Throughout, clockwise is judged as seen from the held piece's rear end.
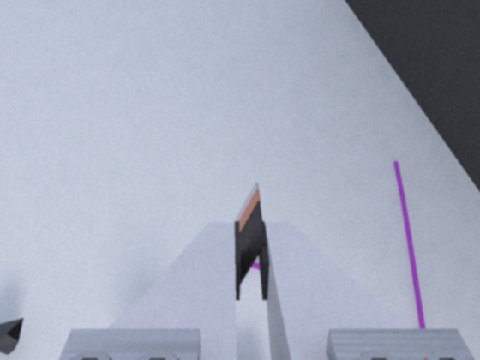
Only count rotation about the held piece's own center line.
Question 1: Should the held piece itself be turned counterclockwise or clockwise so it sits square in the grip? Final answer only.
Counterclockwise
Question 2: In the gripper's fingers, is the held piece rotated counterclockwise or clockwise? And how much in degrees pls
Clockwise, 24.9°
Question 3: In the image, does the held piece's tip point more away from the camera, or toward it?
Away
